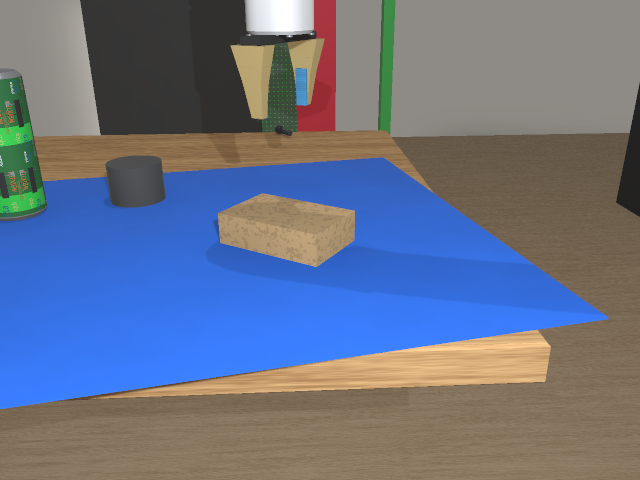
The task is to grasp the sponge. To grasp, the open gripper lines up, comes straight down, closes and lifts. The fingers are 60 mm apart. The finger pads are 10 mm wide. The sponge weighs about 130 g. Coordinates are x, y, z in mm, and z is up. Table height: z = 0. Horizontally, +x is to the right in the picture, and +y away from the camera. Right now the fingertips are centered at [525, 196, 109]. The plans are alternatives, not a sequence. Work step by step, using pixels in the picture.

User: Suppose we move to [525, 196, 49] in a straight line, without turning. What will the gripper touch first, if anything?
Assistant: Path of the gripper's tip: [283, 111] to [285, 183]
Height above the table: 109 mm to 49 mm
Nothing is in the way.
Answer: Nothing

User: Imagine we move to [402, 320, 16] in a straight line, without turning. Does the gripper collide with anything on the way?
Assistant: Path of the gripper's tip: [283, 111] to [177, 179]
Height above the table: 109 mm to 16 mm
After 190 mm, a finger hits the cylinder at [152, 165].
Answer: Yes.
